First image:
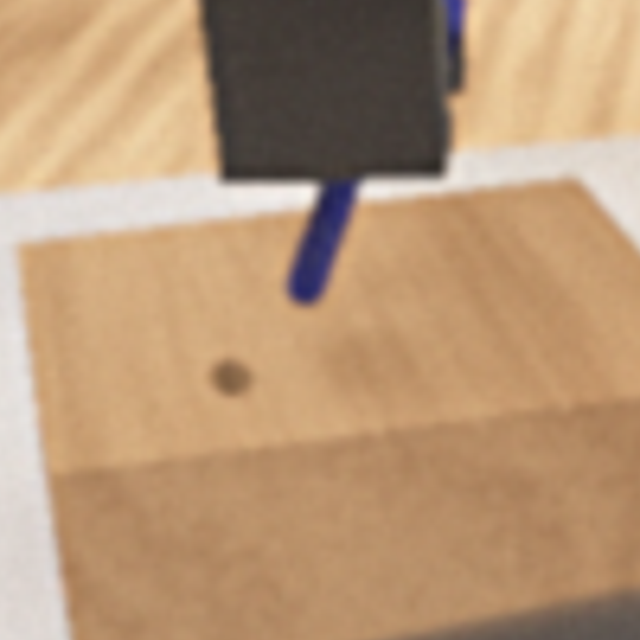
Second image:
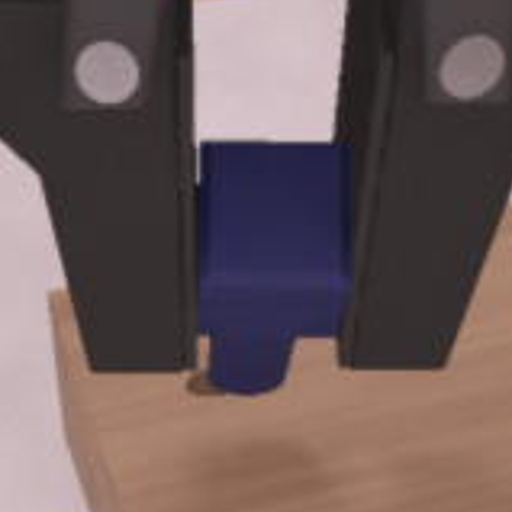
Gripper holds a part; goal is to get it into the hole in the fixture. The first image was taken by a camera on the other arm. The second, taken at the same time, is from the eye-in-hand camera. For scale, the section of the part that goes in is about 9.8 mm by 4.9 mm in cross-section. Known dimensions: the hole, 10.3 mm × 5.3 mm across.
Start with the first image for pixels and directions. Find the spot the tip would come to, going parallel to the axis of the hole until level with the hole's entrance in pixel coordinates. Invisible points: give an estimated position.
[309, 368]

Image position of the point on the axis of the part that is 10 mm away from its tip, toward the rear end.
[330, 213]

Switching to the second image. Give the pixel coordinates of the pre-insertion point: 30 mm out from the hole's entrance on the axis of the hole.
[234, 182]

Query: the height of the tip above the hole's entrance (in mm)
9.7 mm

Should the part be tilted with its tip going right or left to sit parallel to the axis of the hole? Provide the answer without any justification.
right

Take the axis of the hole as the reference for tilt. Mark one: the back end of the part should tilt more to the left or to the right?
left

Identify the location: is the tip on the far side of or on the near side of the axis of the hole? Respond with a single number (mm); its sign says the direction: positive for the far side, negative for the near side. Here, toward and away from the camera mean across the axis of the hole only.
-8.6

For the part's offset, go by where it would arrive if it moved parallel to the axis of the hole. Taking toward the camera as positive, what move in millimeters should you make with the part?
-8.6 mm

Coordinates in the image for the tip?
[245, 378]

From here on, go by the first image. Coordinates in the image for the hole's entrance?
[230, 377]

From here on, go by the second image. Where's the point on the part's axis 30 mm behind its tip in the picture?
[267, 252]

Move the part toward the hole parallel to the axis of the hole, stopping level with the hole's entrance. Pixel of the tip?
[240, 431]

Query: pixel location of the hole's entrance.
[221, 380]

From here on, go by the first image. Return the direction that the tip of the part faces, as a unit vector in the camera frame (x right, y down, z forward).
[-0.30, 0.85, 0.44]

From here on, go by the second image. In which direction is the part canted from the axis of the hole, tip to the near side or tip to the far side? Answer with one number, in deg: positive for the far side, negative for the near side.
21.0

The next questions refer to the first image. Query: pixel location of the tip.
[303, 290]

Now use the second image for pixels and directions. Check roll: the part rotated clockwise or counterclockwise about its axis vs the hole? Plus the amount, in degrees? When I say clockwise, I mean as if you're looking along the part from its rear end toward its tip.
clockwise, 17.4°

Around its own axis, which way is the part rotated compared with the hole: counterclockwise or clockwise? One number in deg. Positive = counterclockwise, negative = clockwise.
-17.4
